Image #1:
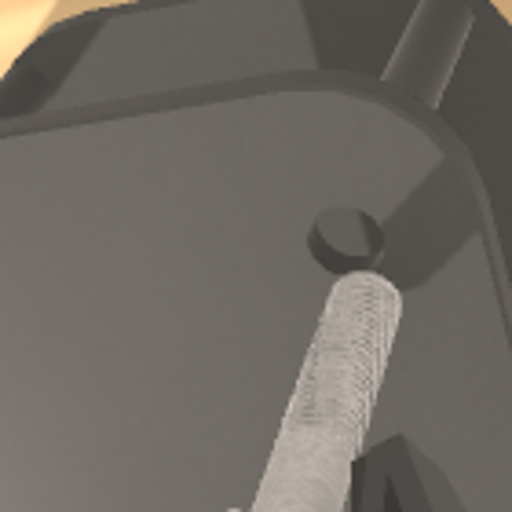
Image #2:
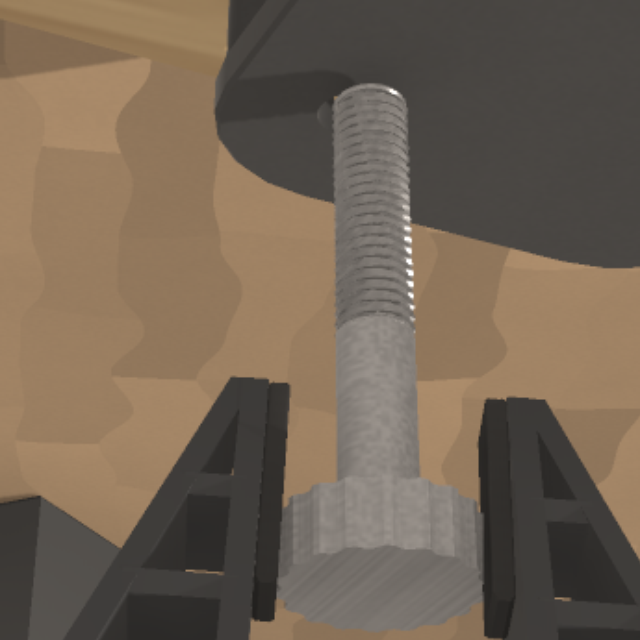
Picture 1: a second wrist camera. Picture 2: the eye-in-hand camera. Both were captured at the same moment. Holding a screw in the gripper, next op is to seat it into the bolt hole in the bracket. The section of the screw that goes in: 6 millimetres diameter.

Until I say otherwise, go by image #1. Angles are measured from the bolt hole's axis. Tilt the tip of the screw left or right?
Right

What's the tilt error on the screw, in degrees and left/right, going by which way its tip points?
2° left

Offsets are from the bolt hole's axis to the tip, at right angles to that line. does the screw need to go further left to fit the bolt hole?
yes

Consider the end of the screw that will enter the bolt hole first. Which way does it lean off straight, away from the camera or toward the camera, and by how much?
Toward the camera, 2°

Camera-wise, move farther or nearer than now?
Nearer

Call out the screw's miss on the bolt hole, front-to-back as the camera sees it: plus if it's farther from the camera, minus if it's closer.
+3.2 mm
